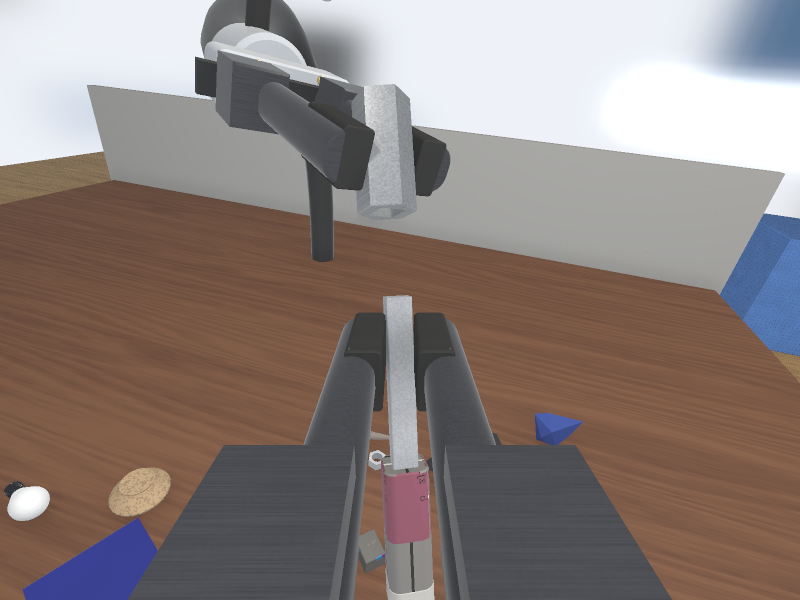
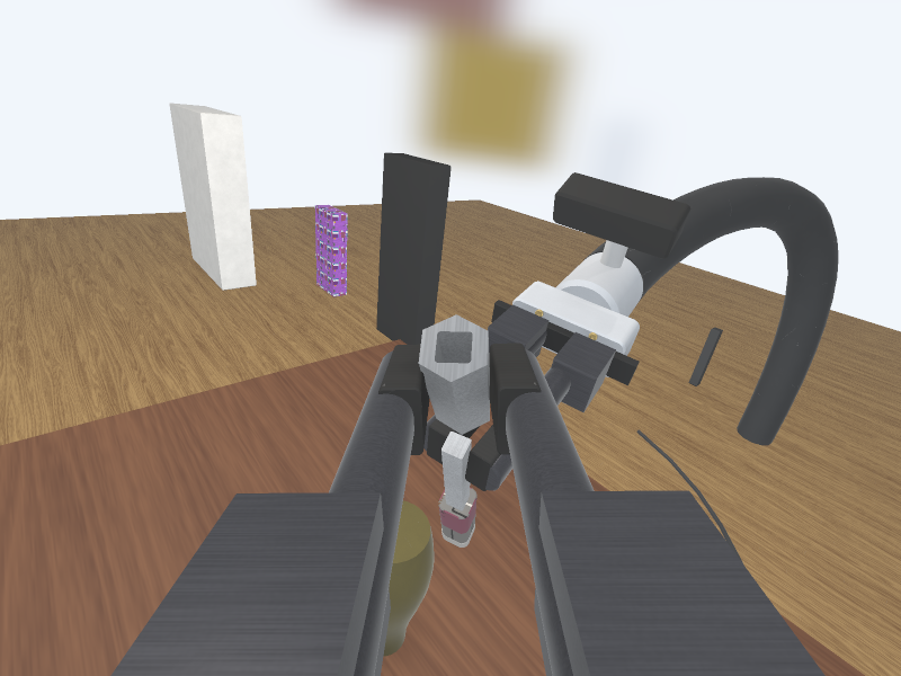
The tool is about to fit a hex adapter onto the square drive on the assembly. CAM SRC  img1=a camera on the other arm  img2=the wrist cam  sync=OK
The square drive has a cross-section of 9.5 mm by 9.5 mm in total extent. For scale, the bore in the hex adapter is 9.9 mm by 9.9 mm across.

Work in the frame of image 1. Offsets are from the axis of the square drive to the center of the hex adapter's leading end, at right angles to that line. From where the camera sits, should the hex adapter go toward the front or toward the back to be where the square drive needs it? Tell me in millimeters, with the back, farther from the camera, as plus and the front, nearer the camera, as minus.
+2.1 mm

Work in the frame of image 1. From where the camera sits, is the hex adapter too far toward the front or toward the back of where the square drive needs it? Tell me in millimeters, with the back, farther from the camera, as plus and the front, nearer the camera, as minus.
-2.1 mm

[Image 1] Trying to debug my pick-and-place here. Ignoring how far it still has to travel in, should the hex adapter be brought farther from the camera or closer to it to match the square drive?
Farther

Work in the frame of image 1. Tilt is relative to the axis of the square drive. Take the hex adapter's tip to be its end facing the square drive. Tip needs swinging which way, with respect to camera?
Away from the camera.

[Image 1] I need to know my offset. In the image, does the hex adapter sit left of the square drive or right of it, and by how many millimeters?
Left of it, 2.2 mm
